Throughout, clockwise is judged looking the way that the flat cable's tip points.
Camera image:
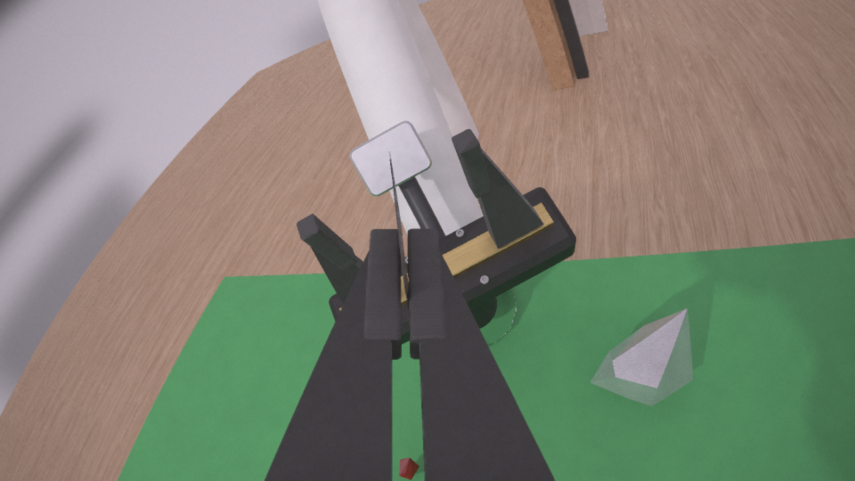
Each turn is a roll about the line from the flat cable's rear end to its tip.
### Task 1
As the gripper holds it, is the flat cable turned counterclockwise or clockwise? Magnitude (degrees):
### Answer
counterclockwise, 5.8 degrees
